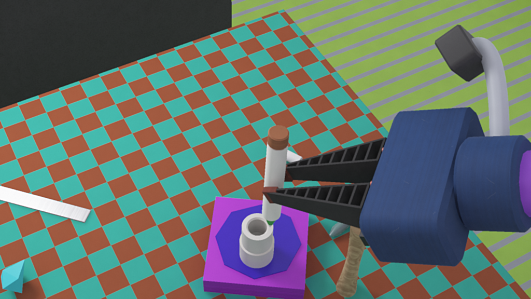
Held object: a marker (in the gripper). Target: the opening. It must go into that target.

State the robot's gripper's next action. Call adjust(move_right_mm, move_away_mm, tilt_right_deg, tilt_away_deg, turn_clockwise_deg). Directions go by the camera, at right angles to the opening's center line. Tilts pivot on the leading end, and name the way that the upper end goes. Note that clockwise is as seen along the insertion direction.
adjust(-11.8, 3.2, -1, -3, 0)
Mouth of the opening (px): (257, 226)
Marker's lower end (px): (270, 226)
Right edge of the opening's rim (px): (267, 227)
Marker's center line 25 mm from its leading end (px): (271, 210)
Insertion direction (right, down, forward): [-0.03, 0.62, 0.78]
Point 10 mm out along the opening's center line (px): (257, 220)
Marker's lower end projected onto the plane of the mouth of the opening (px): (269, 230)
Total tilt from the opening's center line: 3 degrees
